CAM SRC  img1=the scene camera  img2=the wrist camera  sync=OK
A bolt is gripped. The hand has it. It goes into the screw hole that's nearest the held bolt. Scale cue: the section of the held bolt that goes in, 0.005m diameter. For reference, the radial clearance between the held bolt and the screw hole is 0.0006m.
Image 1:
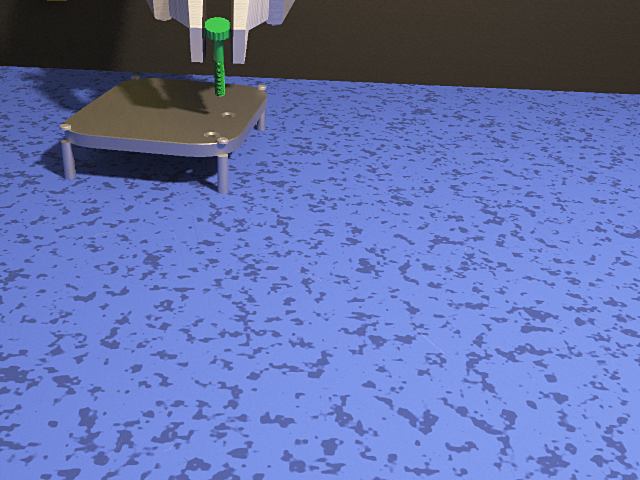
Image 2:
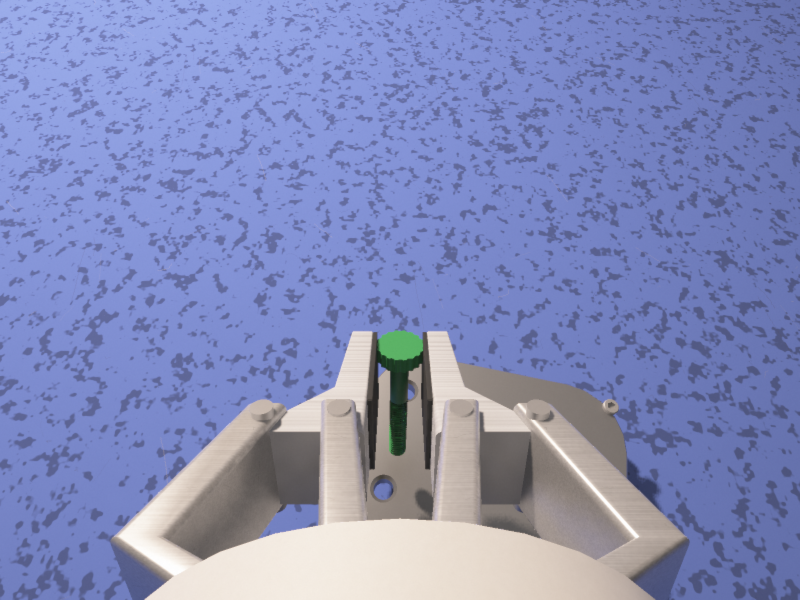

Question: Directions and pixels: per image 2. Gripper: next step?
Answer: Swing the bolt's top 24° toward the bottom of the picture, pivoting on its tip. Move the bolt 4.1 mm to the left and 7.9 mm toward the bottom of the picture. Then push it straight in.
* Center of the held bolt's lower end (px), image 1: (220, 93)
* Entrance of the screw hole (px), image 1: (228, 114)
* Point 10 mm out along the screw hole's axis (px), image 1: (228, 95)
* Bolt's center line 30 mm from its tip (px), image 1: (218, 41)
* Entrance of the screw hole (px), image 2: (383, 488)
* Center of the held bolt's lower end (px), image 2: (397, 449)
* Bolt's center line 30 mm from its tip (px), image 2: (399, 371)
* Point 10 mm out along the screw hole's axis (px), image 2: (382, 480)
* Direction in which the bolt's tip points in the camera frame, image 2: [-0.02, 0.83, 0.55]
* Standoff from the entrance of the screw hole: 13.0 mm
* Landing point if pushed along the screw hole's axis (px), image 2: (397, 462)
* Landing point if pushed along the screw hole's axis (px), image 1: (220, 119)
